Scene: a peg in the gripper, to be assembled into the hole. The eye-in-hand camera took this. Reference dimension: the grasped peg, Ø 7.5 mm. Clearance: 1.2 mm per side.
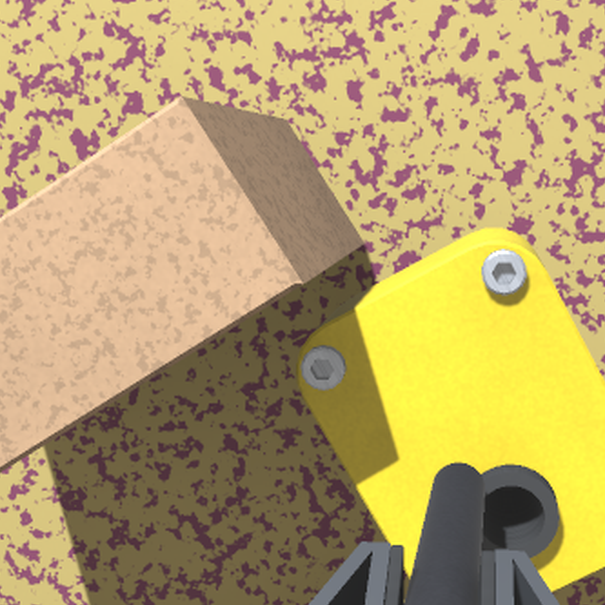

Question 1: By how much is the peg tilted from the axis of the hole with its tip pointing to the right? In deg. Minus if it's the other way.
1
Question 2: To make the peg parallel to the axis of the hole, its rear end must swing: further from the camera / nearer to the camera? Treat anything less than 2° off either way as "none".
none
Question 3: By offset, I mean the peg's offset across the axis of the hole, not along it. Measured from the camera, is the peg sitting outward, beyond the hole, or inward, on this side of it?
Inward
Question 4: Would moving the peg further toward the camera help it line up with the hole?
No
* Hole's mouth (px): (511, 517)
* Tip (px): (458, 487)
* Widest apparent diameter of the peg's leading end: 53 px
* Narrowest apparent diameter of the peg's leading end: 50 px
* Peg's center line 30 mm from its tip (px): (443, 588)
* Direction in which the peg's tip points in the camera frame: [0.05, -0.16, 0.99]
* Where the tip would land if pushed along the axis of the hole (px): (459, 476)
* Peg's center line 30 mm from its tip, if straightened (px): (449, 596)
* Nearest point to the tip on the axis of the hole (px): (512, 530)
